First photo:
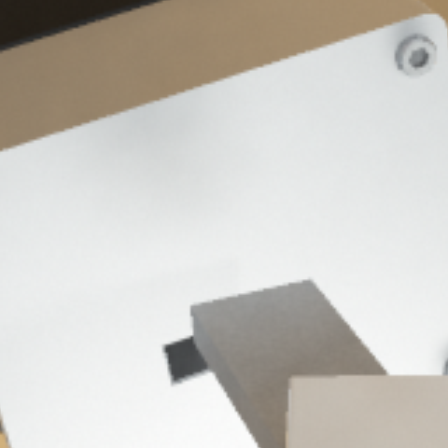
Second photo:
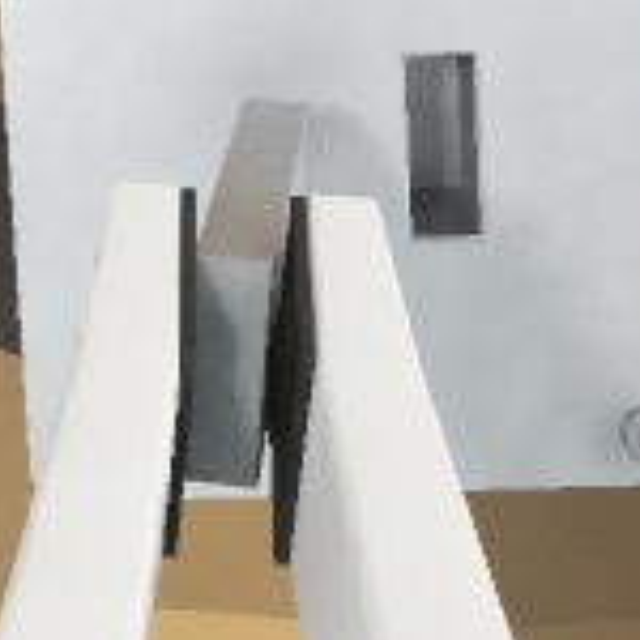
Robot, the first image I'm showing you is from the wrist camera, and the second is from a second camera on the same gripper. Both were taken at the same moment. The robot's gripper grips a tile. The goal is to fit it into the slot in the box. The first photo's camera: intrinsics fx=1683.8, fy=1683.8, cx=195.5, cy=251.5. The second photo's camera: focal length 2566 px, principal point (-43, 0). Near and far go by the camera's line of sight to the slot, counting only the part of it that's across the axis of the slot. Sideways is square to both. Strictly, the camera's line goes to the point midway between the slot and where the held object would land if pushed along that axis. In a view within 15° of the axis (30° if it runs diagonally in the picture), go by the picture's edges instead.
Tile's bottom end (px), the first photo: (252, 310)
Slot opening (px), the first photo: (225, 345)
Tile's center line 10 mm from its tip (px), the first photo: (274, 341)
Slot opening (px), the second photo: (442, 147)
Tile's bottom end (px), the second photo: (269, 192)
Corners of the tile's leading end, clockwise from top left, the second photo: (243, 97), (308, 103), (293, 285), (230, 279)
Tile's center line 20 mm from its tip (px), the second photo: (254, 254)
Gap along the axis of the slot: 18.7 mm
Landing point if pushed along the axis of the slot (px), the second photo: (265, 144)
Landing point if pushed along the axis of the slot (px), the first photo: (210, 248)
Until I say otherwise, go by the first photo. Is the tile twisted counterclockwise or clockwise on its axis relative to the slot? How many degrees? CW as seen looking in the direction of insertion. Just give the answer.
7 degrees clockwise
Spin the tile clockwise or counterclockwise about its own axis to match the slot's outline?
Counterclockwise
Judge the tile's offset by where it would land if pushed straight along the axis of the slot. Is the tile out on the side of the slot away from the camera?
No
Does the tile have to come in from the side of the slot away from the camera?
No
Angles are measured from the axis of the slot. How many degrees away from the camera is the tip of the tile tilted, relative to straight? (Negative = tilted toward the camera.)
5°
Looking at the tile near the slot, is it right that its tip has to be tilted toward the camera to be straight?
Yes
